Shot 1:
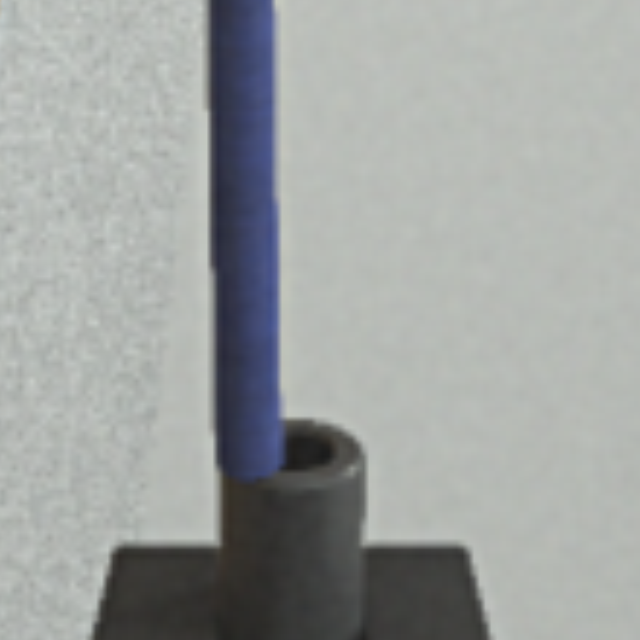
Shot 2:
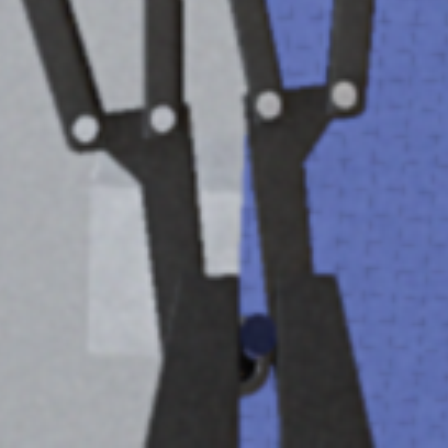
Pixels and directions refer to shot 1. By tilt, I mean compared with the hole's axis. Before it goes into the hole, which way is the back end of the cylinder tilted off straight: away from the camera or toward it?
The back end is tilted 5° toward the camera.

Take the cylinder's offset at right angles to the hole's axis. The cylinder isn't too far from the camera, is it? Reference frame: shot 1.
No, it isn't.

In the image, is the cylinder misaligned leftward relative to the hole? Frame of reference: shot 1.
Yes

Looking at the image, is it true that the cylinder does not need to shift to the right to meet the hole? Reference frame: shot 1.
No
